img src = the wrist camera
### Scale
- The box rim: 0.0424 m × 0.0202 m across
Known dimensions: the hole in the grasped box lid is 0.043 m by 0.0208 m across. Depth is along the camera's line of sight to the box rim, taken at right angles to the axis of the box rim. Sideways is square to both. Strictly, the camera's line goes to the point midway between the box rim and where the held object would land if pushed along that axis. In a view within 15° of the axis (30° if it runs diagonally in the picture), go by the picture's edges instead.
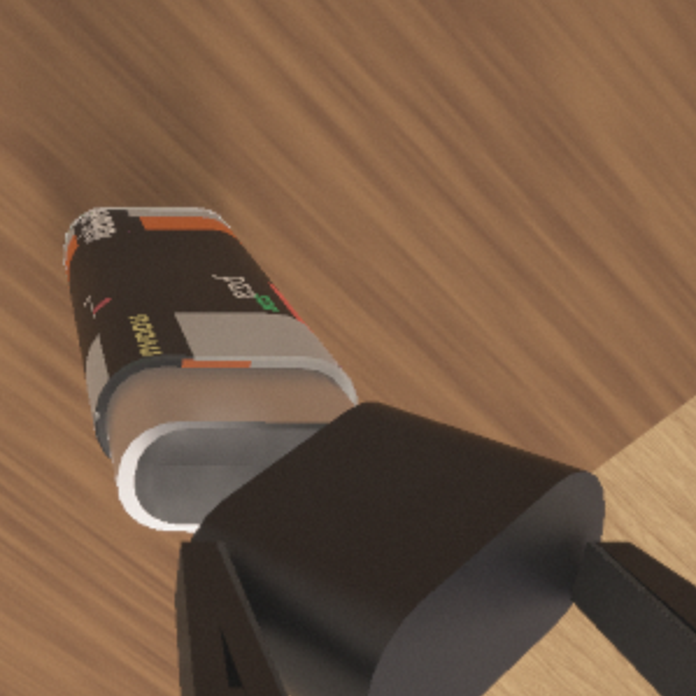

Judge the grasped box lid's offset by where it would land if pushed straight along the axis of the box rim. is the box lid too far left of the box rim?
no
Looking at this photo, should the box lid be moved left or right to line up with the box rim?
It should be moved left.
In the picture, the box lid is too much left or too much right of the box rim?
Too much right
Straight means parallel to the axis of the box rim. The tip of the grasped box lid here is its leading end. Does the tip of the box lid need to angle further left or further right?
Further right
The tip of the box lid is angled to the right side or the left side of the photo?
It is angled to the left side.
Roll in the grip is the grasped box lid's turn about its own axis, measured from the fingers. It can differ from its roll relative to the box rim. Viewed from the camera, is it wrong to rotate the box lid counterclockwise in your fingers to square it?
Yes
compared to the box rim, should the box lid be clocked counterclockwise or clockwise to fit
clockwise
